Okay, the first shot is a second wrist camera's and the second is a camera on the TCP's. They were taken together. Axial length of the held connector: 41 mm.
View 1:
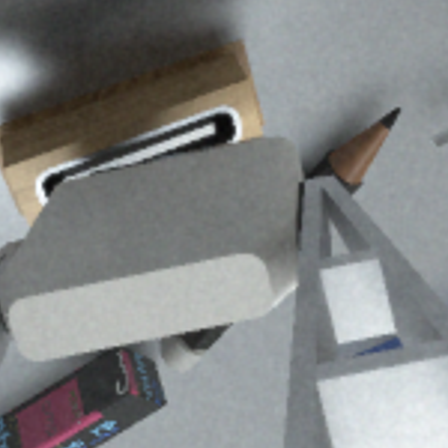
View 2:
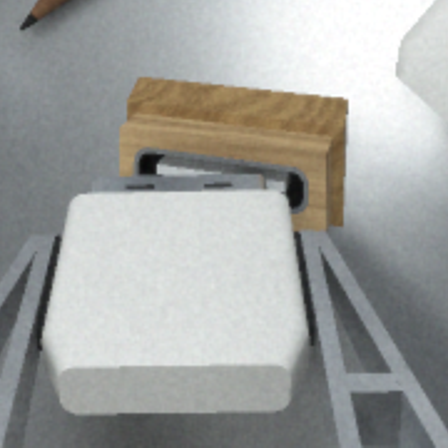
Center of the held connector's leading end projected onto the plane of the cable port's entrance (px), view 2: (190, 174)
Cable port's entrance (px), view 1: (141, 158)
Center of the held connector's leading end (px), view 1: (183, 170)
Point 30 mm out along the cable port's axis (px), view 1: (181, 279)
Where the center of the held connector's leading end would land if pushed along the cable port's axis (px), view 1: (174, 147)
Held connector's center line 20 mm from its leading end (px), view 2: (177, 272)
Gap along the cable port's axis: 6.7 mm
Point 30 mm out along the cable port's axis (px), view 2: (168, 254)
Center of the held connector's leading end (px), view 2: (179, 188)

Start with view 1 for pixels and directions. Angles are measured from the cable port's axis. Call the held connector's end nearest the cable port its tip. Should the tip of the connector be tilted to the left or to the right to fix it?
The tip should be tilted to the left.
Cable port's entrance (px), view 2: (218, 179)

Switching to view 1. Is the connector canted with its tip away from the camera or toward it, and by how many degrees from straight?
Tip away from the camera, 18.1°

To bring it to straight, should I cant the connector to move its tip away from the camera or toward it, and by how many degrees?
Tip toward the camera, 18.1°
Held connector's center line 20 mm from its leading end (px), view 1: (165, 228)

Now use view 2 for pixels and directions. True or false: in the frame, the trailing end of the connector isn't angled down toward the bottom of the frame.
False

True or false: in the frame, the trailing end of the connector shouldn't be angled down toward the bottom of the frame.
True
